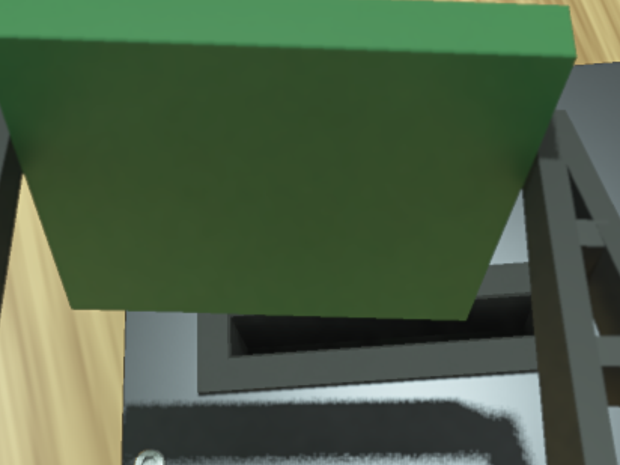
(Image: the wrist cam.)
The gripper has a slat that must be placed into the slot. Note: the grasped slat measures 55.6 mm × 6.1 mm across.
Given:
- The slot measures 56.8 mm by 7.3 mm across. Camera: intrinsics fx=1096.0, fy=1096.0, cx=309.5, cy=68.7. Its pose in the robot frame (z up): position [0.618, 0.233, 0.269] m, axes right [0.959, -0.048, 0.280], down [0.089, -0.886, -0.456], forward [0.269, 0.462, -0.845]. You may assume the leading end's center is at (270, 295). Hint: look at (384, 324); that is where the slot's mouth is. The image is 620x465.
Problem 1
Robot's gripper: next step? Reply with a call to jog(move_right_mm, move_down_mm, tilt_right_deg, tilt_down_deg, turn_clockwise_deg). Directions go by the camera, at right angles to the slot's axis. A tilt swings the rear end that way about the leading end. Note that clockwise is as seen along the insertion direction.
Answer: jog(15.7, -7.4, -7, 7, -3)

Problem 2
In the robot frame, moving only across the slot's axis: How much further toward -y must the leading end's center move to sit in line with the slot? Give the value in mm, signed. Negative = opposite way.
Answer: -6.6

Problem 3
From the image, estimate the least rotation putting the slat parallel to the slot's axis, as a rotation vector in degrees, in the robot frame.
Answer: [7, -7, 2]

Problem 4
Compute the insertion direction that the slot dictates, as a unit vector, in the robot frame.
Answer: [0.35, 0.00, -0.94]
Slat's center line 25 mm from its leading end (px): (273, 214)
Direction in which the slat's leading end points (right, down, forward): [-0.04, 0.57, 0.82]

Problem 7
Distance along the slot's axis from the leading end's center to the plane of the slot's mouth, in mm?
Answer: Can't tell exactly from nearly end-on: roughly 39 to 61 mm. A look from the side would settle it.
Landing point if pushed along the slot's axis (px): (298, 367)
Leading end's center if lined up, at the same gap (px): (378, 242)
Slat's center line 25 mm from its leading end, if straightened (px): (248, 239)
